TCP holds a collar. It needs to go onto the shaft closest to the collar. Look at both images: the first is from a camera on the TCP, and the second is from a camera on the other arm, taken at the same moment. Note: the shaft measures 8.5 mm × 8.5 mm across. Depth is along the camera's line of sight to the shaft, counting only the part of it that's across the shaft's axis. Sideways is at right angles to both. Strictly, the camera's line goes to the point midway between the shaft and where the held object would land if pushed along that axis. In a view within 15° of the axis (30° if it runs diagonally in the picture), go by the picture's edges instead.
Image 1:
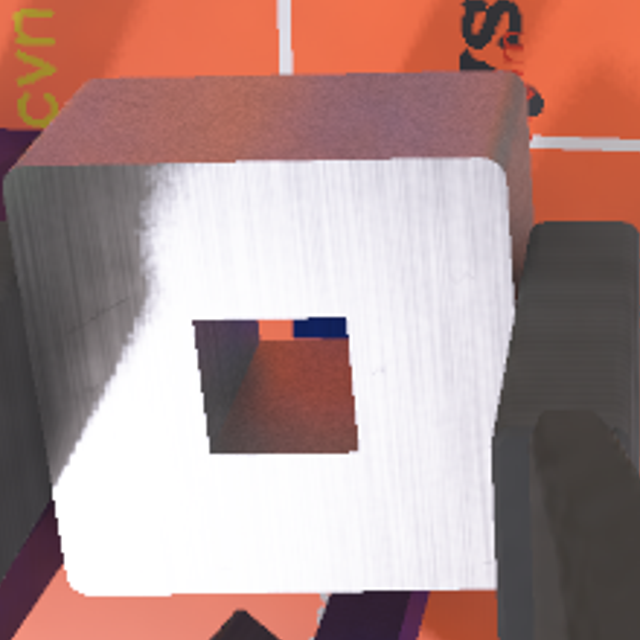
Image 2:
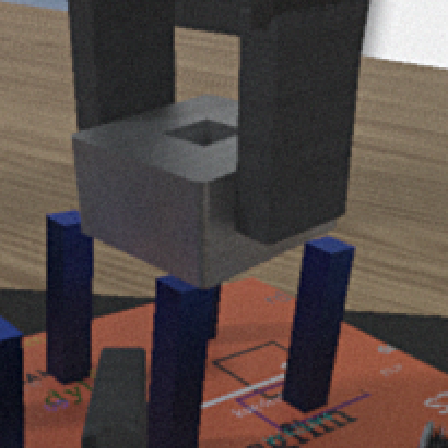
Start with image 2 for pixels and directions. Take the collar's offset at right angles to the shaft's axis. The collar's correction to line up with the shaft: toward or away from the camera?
Toward
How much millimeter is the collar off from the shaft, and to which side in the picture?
4 mm to the right
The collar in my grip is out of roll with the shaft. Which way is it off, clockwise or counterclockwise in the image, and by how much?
Counterclockwise, by 4°.
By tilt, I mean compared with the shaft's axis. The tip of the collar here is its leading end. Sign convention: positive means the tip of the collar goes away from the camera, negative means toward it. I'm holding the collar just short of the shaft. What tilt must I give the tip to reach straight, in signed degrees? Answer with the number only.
-5
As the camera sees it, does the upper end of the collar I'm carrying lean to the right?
No
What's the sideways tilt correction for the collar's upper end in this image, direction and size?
Right, 6°
